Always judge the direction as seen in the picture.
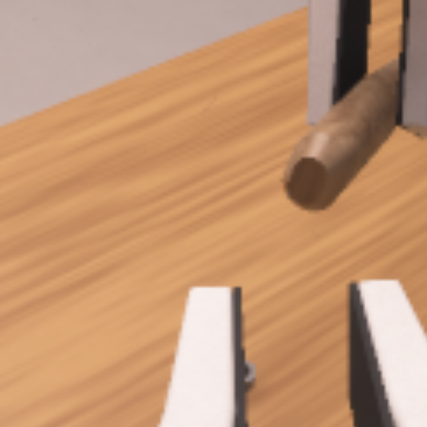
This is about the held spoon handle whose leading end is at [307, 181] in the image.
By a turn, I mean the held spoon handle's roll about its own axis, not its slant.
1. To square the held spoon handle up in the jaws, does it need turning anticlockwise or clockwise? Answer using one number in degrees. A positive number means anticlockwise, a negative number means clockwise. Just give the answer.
29
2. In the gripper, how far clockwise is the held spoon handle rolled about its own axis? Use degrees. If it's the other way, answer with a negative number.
29
